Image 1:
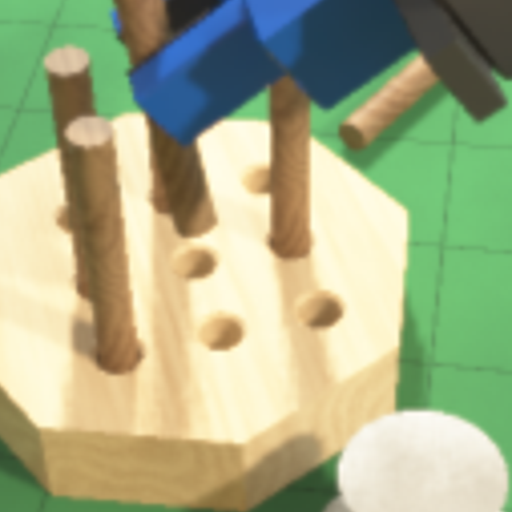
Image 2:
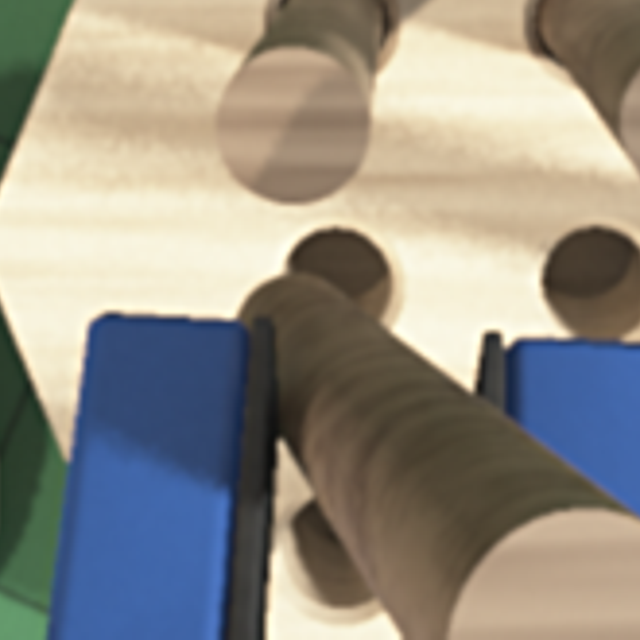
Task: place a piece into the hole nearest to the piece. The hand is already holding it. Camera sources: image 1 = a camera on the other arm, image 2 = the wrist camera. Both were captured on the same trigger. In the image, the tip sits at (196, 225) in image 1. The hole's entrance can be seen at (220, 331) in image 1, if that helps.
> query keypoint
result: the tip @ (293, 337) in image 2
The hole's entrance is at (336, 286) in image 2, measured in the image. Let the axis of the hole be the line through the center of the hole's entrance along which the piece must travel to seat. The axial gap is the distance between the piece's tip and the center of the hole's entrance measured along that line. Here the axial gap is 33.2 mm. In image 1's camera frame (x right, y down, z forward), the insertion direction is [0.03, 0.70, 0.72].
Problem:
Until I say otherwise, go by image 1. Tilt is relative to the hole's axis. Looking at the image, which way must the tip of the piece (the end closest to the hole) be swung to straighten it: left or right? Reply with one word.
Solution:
left
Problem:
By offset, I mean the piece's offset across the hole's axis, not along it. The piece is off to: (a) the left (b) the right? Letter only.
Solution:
a
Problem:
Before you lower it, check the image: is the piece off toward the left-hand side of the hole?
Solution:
Yes
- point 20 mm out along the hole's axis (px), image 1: (216, 263)
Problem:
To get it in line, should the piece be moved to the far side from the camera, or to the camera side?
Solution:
To the far side from the camera, 2.5 mm.
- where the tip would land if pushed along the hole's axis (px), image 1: (204, 340)
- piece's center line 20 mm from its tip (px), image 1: (174, 139)
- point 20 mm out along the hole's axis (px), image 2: (326, 347)
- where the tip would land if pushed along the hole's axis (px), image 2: (315, 238)
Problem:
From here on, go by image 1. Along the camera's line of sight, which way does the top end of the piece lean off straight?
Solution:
Away from the camera
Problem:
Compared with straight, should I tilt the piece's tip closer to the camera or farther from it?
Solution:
Farther from the camera.
